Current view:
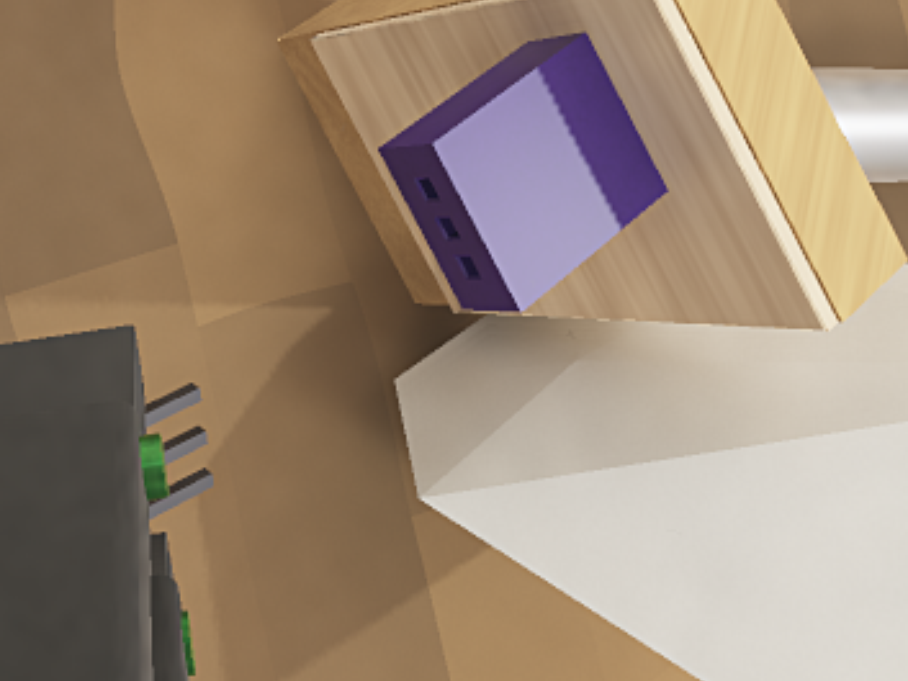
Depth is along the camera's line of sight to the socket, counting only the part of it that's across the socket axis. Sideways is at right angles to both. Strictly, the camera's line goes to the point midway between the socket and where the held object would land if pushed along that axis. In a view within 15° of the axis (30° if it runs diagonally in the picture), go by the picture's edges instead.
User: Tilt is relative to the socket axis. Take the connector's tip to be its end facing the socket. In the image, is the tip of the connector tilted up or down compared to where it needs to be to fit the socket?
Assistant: down

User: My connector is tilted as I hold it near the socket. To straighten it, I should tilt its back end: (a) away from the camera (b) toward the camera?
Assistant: a

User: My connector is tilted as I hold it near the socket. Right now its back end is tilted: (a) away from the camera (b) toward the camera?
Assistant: b

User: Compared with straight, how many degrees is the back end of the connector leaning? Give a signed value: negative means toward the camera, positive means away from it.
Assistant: -6°

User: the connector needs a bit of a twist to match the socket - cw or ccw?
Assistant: ccw

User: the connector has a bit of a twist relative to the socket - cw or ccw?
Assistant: cw

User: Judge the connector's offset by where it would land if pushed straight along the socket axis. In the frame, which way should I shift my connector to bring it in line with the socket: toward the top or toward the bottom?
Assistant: top

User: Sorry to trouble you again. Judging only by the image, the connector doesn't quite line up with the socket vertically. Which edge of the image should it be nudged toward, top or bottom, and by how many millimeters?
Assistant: Top, 1.4 mm

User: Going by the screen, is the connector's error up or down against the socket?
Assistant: The error is down on the screen.

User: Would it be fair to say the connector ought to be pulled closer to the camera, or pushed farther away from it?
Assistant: pulled
